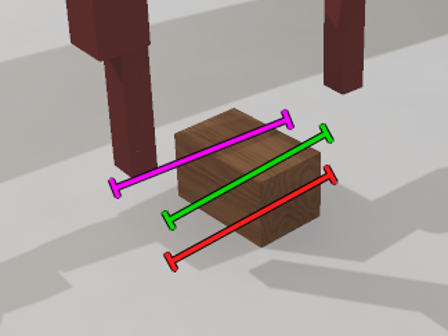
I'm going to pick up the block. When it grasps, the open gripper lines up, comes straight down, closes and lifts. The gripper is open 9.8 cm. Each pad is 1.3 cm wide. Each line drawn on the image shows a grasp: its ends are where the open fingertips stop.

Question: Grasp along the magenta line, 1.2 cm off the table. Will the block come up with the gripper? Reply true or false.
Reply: false
